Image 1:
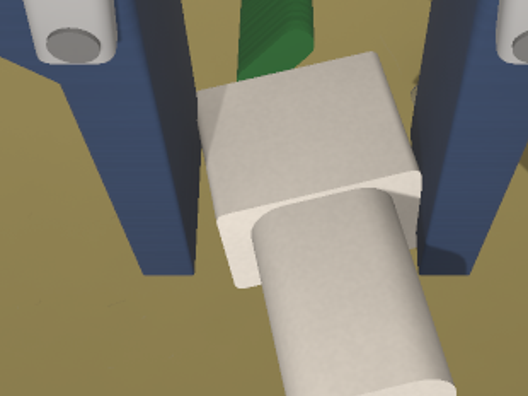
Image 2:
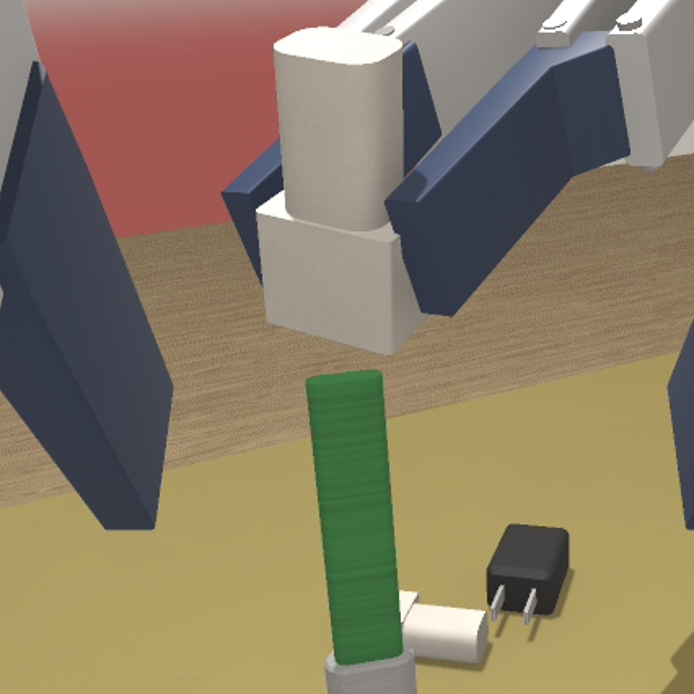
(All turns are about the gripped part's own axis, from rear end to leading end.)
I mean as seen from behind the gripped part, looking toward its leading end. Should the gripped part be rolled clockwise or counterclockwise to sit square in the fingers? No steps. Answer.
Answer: Clockwise

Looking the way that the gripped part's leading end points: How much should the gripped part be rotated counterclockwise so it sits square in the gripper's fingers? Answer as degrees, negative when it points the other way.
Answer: -6
